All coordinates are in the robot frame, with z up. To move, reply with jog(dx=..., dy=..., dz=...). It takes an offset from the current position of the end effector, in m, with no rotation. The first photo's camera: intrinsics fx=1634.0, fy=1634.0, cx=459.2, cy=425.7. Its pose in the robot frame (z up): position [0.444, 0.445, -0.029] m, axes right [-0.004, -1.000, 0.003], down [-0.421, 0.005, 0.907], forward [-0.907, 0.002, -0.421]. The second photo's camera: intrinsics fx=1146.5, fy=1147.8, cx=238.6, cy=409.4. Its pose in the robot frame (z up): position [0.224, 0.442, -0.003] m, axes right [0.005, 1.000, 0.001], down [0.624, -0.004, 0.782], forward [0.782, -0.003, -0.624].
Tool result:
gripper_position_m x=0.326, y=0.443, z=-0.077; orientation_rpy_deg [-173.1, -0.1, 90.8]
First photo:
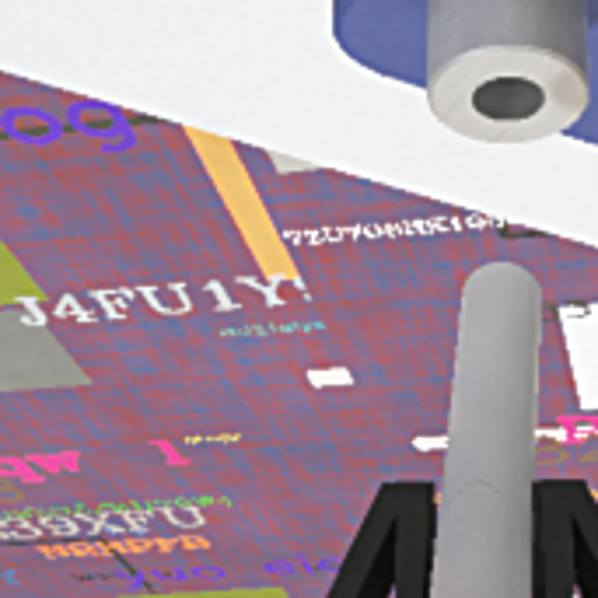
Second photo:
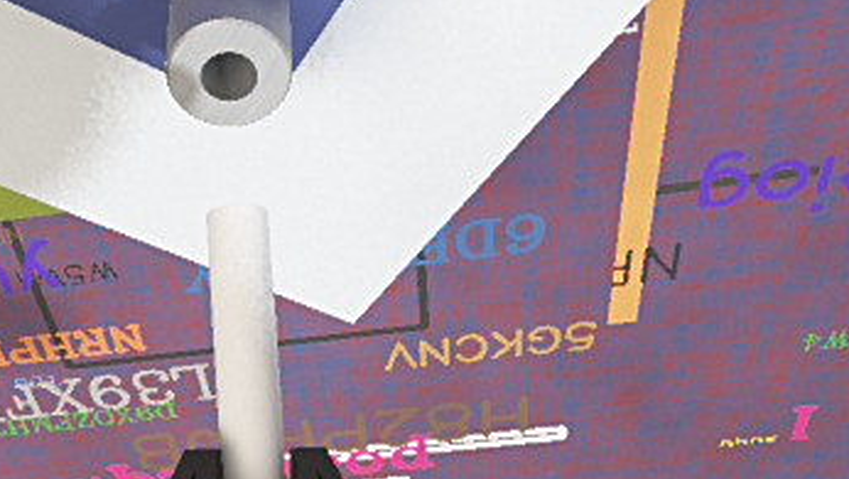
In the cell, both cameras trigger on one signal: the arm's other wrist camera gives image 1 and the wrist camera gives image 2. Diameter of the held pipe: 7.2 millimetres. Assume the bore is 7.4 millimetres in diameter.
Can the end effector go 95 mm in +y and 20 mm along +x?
jog(dx=0.020, dy=0.095, dz=0.000)
